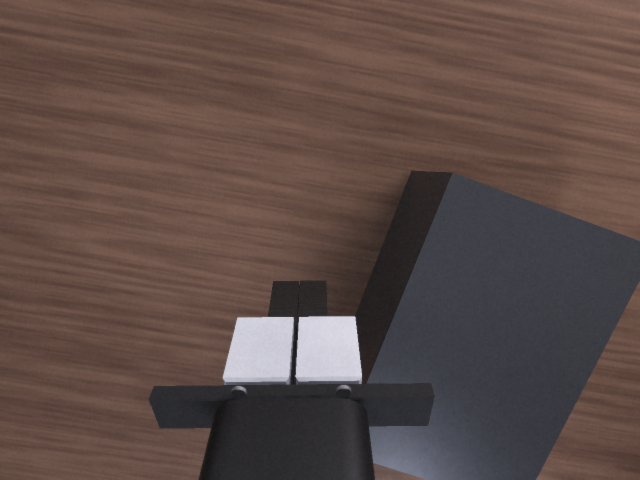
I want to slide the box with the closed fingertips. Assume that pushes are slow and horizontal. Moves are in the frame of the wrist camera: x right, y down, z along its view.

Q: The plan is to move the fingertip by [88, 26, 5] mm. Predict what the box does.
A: It slides along with almost no turn.
